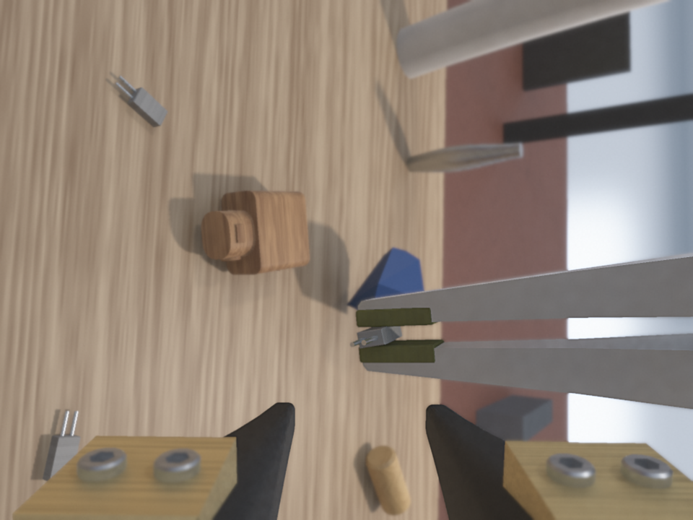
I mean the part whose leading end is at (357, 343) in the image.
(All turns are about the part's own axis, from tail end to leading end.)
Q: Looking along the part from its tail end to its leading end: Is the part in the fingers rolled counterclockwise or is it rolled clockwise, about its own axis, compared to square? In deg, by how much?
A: Clockwise, 7.5 deg
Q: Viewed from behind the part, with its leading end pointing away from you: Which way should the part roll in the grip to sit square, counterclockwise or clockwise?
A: Counterclockwise
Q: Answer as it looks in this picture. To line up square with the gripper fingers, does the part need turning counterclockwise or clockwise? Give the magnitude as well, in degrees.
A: Clockwise, 7.5 deg
